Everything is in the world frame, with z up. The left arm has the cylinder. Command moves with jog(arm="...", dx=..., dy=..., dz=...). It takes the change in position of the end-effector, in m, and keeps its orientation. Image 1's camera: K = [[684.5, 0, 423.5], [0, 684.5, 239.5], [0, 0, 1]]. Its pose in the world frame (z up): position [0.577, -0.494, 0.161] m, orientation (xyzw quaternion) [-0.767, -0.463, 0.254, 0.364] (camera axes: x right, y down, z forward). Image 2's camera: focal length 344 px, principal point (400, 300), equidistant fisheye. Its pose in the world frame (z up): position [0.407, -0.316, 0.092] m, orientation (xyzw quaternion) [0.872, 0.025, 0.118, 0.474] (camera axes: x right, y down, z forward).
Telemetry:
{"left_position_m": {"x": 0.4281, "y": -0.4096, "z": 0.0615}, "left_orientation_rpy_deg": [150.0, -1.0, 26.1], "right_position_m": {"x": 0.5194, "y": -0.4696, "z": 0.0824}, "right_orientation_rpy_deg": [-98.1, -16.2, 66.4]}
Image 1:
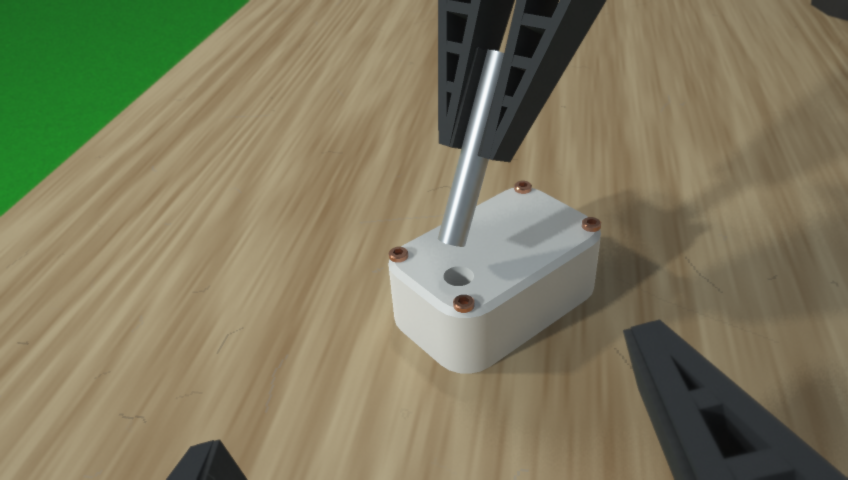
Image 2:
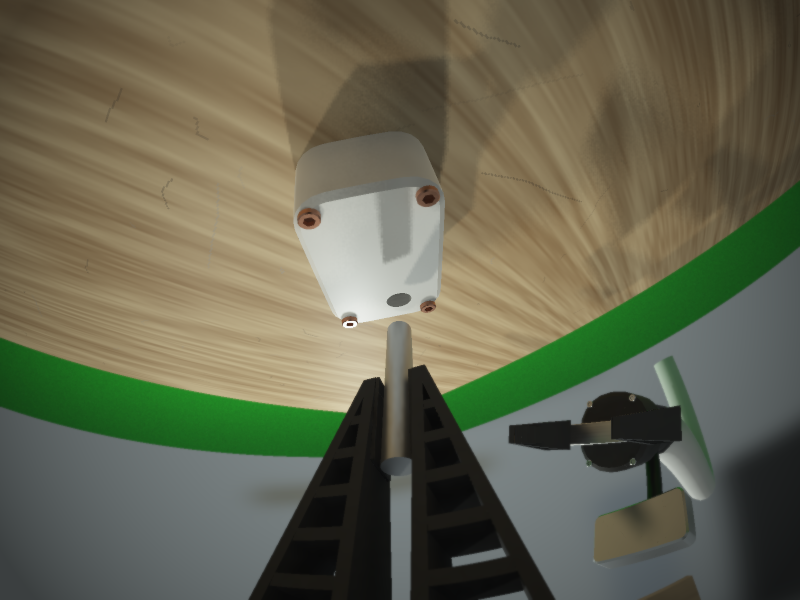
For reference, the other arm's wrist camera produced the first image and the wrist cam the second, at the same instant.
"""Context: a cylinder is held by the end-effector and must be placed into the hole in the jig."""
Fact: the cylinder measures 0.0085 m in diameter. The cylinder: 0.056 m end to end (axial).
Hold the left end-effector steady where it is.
jog(arm="left", dx=0.0000, dy=0.0000, dz=0.0000)
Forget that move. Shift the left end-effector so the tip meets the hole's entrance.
jog(arm="left", dx=0.0020, dy=0.0010, dz=-0.0122)
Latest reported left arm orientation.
[150.0, -1.0, 26.1]
